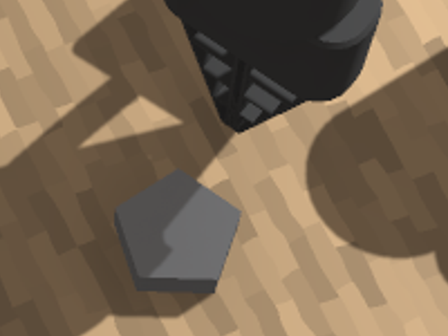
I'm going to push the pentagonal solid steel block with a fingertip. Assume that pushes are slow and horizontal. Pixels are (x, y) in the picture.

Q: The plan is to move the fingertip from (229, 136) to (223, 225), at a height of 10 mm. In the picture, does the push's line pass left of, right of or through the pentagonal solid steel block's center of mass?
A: Right of it

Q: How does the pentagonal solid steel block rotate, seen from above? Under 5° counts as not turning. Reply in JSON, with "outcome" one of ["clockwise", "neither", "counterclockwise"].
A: {"outcome": "clockwise"}
